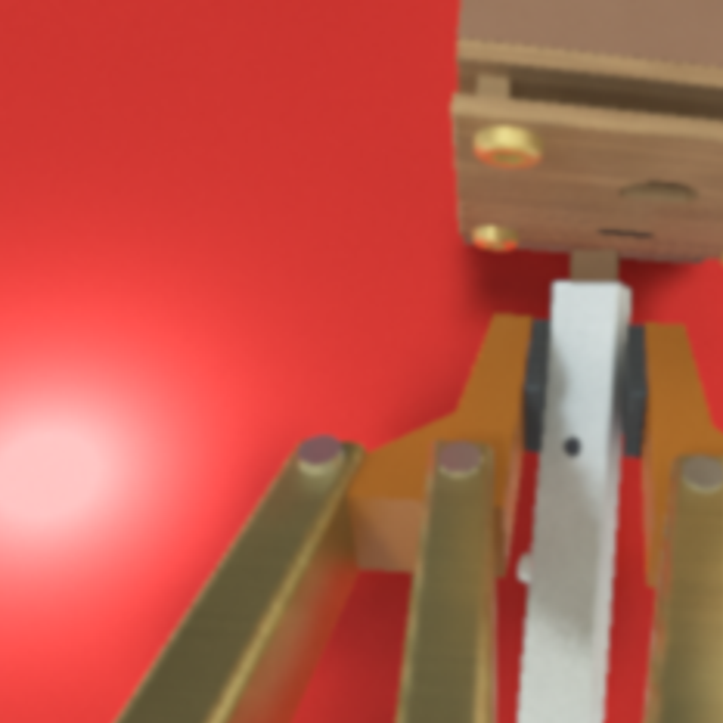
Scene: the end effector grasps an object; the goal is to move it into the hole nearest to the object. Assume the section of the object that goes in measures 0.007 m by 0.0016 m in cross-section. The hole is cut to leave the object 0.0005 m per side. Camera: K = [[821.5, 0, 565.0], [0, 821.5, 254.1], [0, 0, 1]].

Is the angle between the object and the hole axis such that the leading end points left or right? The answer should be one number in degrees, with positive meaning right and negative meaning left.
1

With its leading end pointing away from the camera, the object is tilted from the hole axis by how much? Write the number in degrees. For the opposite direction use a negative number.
0

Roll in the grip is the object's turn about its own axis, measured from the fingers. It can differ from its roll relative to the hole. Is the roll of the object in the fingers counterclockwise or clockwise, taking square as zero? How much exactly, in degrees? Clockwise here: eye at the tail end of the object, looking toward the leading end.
Unclear from this view: somewhere between 7° counterclockwise and 36° counterclockwise. A closer look or another angle would help.

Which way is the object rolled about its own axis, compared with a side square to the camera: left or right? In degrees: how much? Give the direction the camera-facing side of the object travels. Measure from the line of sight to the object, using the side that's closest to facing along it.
Can't tell exactly from this view: somewhere between 42° left and 12° left. A closer look or another angle would help.

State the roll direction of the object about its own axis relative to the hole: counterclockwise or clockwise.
counterclockwise
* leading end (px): [595, 250]
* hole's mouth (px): [625, 233]
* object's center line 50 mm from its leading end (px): [567, 623]
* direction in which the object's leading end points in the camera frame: [0.08, -0.98, 0.20]
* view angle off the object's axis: 78°
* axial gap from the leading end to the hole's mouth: 2.3 mm
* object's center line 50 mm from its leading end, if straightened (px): [573, 624]
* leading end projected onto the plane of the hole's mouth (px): [596, 234]
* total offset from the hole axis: 4.6 mm
